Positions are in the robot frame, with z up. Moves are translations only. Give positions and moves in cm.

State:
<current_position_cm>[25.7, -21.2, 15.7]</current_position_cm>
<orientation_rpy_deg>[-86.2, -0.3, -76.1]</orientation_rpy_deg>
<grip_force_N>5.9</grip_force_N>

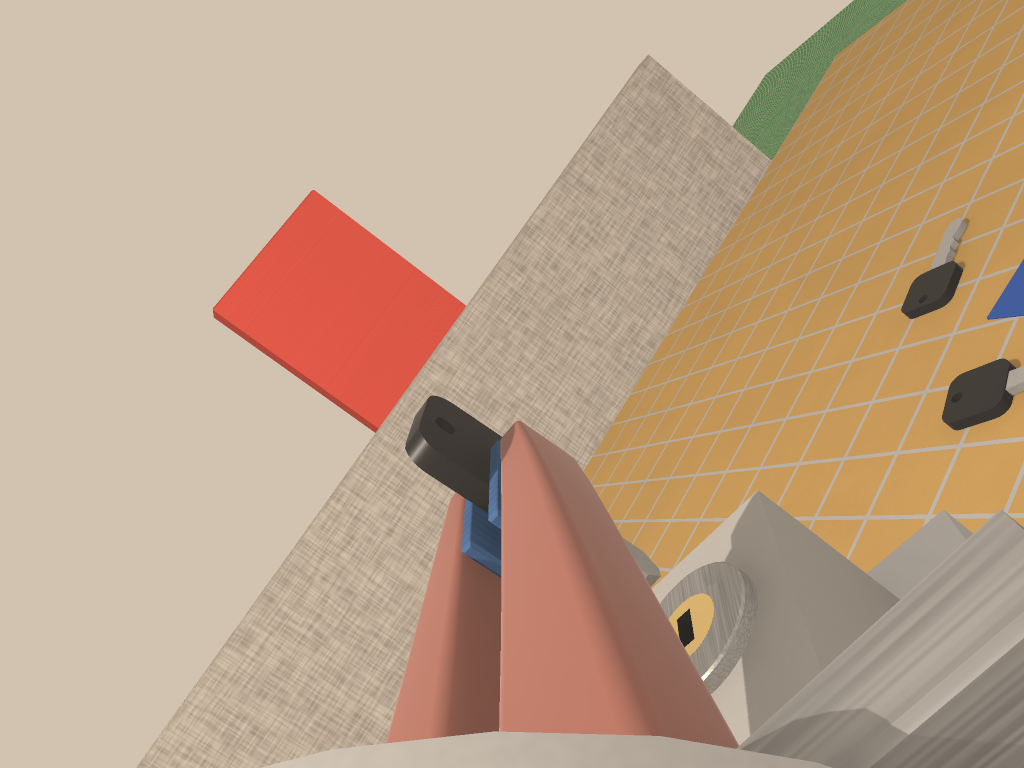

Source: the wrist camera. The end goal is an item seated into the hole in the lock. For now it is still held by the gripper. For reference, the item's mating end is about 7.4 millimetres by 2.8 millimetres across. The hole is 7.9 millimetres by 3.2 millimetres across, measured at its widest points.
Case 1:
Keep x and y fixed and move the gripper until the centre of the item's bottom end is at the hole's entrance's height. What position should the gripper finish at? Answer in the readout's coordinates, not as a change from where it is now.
[25.7, -21.2, 14.8]

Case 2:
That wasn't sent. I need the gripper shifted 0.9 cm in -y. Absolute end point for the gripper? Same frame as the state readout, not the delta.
[25.7, -22.1, 15.7]
